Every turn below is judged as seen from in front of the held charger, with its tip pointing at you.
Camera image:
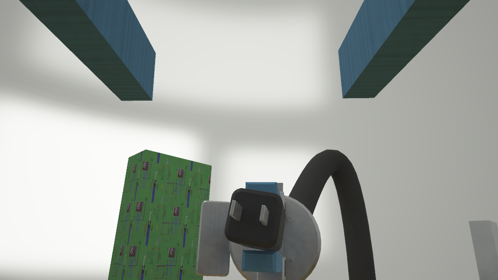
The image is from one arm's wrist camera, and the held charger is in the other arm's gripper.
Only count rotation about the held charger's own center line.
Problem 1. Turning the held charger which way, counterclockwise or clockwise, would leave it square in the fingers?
Counterclockwise

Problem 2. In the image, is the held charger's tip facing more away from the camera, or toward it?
Toward
